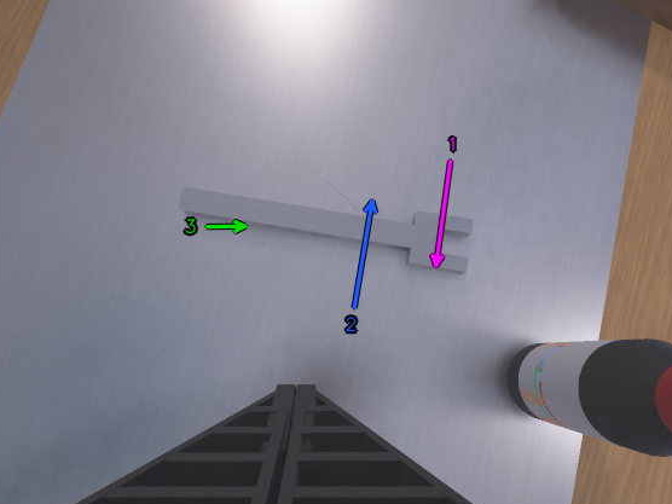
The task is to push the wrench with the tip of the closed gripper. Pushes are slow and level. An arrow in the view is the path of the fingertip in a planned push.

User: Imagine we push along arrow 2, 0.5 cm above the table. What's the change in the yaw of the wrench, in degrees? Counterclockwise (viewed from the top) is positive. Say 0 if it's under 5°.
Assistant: 17
